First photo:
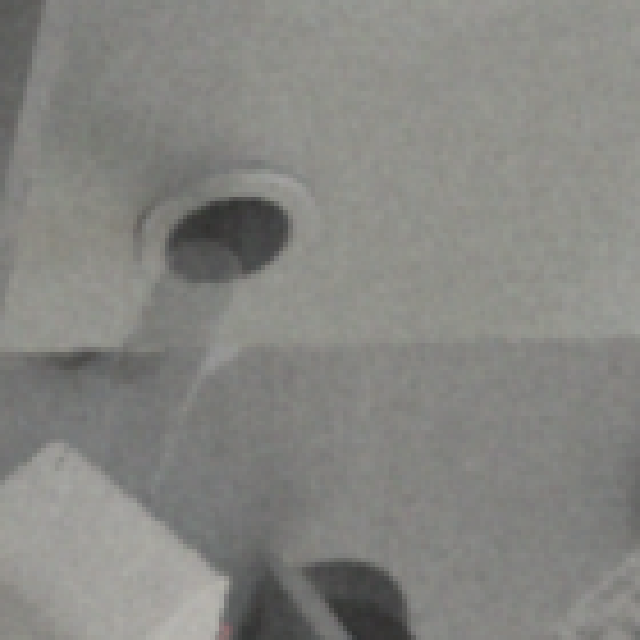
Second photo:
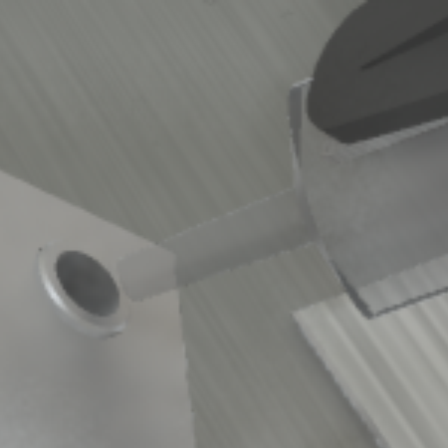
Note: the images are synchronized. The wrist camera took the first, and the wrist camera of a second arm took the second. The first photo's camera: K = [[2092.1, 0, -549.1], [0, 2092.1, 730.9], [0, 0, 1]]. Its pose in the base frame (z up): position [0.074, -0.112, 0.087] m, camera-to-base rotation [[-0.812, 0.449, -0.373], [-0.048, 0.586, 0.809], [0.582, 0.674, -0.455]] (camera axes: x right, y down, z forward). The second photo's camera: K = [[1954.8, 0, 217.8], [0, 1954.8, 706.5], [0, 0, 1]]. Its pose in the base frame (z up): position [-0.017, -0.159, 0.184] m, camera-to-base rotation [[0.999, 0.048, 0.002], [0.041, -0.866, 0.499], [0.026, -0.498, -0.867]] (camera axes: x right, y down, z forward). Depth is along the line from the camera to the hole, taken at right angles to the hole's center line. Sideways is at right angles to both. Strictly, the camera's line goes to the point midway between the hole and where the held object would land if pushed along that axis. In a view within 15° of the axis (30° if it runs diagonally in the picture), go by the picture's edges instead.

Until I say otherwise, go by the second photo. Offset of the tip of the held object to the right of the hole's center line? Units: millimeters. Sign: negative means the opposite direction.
2.5
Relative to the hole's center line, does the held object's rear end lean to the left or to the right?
right
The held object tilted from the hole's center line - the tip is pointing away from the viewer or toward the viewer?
toward
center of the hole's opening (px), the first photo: [226, 241]
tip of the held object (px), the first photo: [206, 268]
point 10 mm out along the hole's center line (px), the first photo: [253, 357]
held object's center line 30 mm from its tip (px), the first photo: [40, 610]
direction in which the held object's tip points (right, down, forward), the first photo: [0.48, -0.75, 0.45]
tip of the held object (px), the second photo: [127, 280]
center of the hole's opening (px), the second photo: [88, 283]
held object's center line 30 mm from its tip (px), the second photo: [407, 176]
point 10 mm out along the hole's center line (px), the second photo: [146, 224]
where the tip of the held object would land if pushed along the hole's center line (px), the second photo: [106, 300]
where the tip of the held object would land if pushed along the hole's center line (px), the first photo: [197, 227]
